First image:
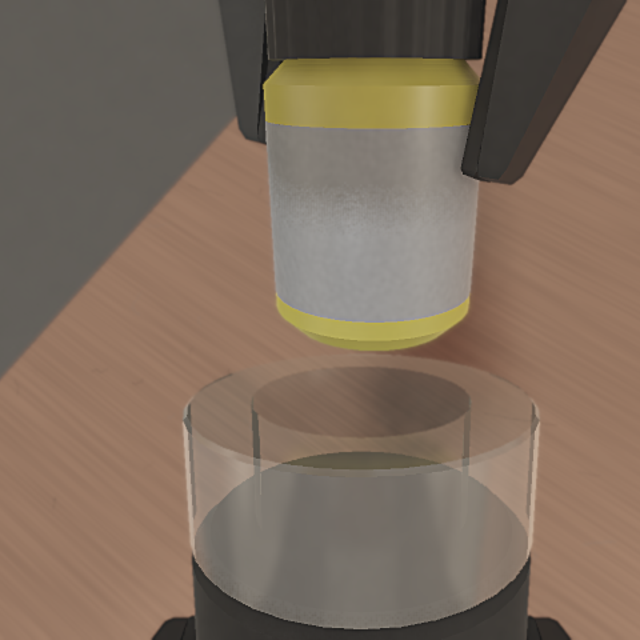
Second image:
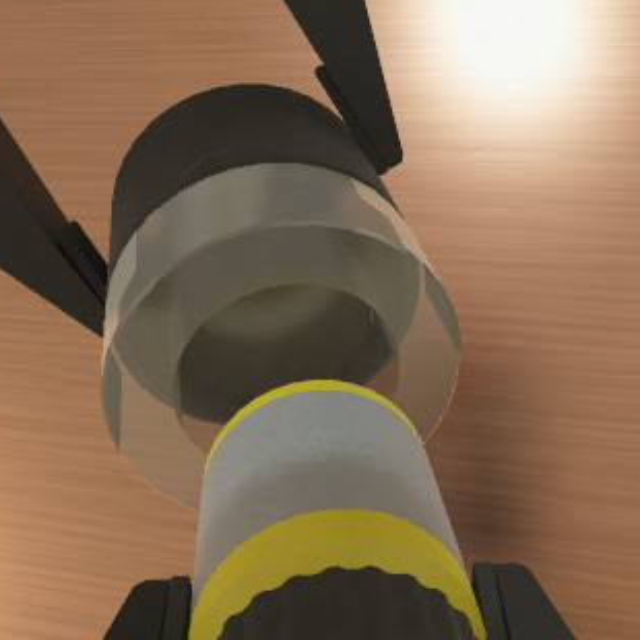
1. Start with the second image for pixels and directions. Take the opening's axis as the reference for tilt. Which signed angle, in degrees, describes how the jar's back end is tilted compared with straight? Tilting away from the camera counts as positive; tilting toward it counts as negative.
-11°
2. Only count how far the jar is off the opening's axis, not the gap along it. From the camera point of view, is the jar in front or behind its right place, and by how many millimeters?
Behind, 4.7 mm
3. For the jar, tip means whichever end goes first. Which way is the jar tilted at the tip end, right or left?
Right
